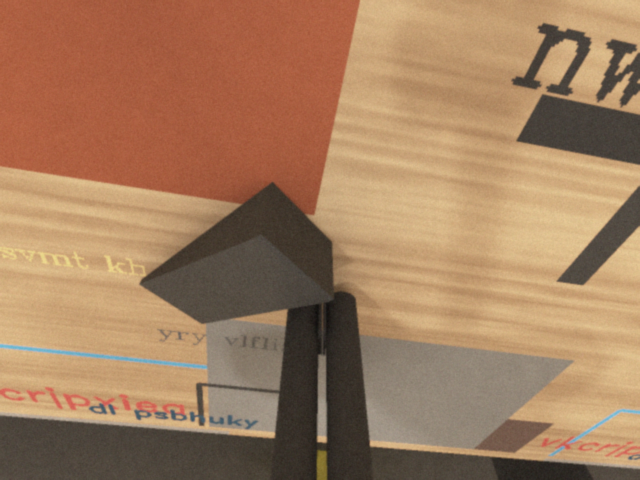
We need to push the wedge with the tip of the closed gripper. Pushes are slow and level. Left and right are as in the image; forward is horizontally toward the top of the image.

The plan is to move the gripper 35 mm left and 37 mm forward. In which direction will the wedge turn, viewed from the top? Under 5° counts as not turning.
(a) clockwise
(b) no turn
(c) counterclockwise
c

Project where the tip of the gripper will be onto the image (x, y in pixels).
(221, 227)

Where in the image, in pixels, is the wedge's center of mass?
(245, 267)

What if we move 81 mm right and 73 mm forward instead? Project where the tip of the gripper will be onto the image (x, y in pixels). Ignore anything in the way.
(618, 123)

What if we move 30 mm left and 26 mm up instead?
(237, 355)
